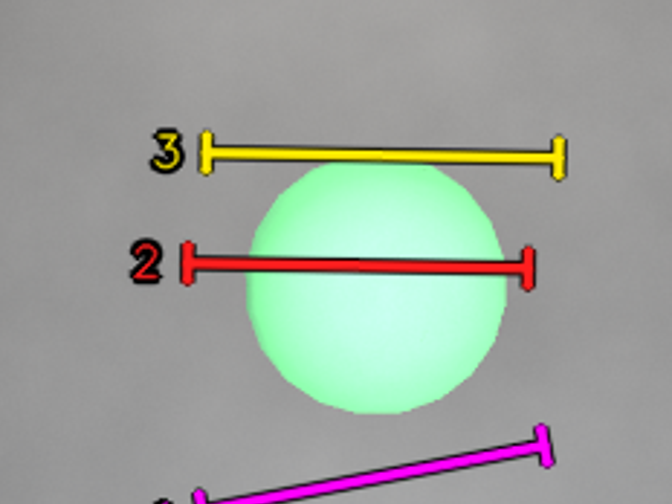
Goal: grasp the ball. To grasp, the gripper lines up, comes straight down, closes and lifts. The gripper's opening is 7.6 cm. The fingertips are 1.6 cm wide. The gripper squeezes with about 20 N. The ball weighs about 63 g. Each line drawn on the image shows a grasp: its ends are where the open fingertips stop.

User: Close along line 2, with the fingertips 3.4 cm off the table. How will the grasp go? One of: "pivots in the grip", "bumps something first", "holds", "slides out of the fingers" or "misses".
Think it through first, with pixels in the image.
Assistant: Open fingertips: (187, 263) and (528, 268)
Way in: clear.
The fingers overlap it by 2.5 cm from their tips.
Width at the pads: 5.6 cm
Once gripped, the pads press on it about 10° from head-on.
Weight: about 63 g
Center of mass: (374, 283), 0.4 cm horizontally from the middle of where it's gripped
The pads can hold that.
Answer: holds
